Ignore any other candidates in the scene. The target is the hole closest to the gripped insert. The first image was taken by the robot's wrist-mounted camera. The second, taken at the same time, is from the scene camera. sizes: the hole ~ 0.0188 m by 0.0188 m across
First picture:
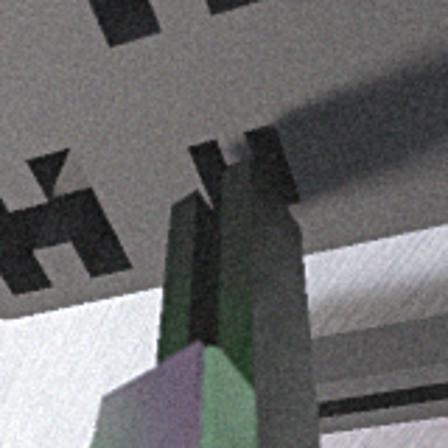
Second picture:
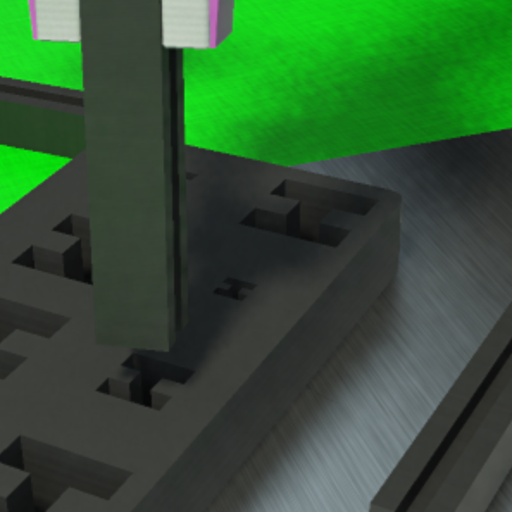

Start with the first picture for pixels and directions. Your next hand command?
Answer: Swing the gripped insert's rear end 6 degrees to the left and 7 degrees away from the viewer, pivoting on its leading end. Twist it 14 degrees clockwise, as seen from its rear end. Then slide it straight in.
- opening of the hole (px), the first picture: (245, 175)
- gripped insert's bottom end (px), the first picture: (236, 216)
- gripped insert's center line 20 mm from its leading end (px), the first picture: (236, 270)
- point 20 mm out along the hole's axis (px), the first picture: (233, 232)
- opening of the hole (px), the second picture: (145, 380)
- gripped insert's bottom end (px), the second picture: (142, 332)
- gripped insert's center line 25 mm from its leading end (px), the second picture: (139, 238)
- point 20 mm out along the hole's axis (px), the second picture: (141, 314)
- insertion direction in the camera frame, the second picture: [0.03, 0.83, 0.56]
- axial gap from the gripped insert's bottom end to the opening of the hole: 14.7 mm
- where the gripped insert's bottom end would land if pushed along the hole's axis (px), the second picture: (145, 380)
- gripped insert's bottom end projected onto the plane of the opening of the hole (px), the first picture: (245, 175)
